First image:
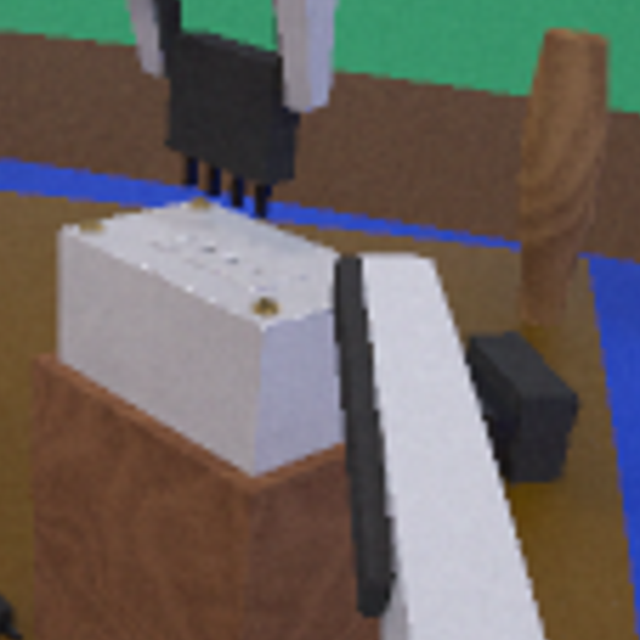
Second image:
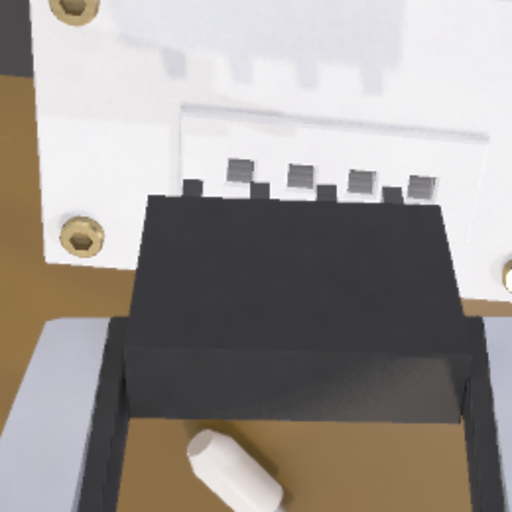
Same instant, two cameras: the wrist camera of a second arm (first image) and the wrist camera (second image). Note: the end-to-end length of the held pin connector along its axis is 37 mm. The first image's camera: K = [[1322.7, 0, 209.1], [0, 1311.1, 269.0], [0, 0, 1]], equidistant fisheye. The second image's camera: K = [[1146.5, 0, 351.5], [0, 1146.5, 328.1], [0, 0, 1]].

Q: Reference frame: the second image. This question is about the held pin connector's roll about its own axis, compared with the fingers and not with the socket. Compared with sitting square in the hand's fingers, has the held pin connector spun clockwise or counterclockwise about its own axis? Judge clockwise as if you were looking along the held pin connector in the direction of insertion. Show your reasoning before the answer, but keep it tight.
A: Across its leading end, its midline runs from (183, 187) to (400, 195)
Square in the fingers, that would run from (183, 193) to (400, 189)
So it's rolled about 4° clockwise
So: Clockwise

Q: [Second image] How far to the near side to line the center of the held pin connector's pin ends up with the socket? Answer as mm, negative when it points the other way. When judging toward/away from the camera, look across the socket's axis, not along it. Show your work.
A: The second image: leading end at (292, 191), socket at (331, 181)
The first image: leading end at (224, 200), socket at (222, 253)
Let g be the gap along the axis, d the offset away from the second image's camera, and s the offset to the right in the second image
s ≈ -4.8 mm
In the second image it looks 1.3 mm out along the axis: 0.51 g + 0.86 d + 0.03 s = 1.3
In the first image it looks 12.2 mm out along the axis: 0.94 g - 0.24 d - 0.23 s = 12.2
Solving: g = 10.6 mm, d = -4.6 mm
So: -4.6

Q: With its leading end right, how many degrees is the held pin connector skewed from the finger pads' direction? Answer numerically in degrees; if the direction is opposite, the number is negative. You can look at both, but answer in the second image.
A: -2

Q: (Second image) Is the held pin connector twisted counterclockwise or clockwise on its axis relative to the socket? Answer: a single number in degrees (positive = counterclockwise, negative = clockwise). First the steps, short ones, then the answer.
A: Across its leading end, its midline runs from (183, 187) to (400, 195)
Matched to the socket, that would run from (183, 183) to (399, 199)
So it's rolled about 2° counterclockwise
So: 2

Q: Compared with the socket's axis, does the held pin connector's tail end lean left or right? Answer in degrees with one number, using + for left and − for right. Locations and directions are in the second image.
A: -2

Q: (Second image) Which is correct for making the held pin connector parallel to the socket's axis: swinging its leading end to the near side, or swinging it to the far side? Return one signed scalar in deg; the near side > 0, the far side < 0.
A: 0
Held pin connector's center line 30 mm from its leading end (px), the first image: (234, 74)
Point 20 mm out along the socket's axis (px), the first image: (227, 169)
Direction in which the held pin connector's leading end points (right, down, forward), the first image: [-0.08, 0.92, 0.38]
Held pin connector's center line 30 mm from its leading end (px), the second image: (297, 345)
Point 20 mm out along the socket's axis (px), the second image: (331, 267)
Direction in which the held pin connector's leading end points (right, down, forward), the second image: [-0.06, -0.61, 0.79]
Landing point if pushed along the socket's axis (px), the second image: (295, 149)
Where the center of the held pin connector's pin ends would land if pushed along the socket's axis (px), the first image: (221, 244)
